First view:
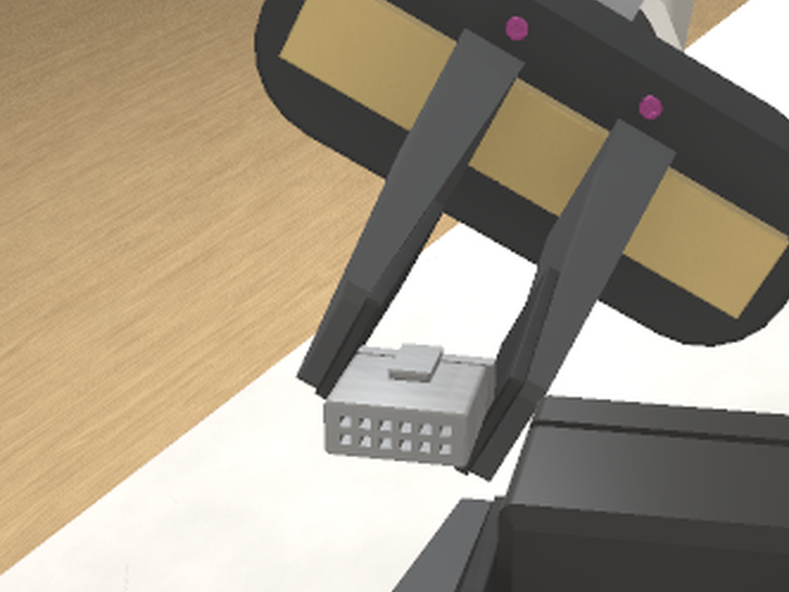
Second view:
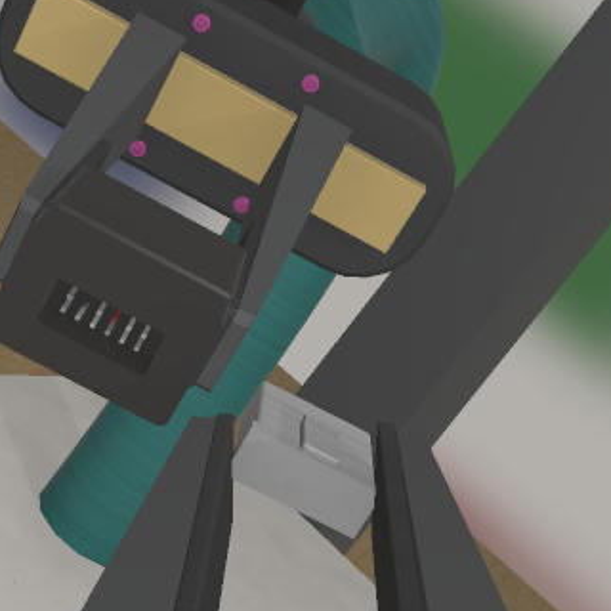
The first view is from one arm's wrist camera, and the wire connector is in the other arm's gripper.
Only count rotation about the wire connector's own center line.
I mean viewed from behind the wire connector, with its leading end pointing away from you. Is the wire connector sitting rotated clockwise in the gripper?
yes
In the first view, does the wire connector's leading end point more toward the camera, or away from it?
toward
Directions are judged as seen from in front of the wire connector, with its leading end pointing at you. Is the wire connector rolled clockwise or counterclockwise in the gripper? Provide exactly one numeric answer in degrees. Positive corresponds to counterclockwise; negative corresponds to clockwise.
26
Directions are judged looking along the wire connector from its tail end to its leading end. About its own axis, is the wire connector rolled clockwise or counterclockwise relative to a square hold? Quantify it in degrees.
clockwise, 26°
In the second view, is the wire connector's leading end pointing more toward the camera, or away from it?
away
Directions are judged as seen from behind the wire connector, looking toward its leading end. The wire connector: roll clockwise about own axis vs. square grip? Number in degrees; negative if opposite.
26
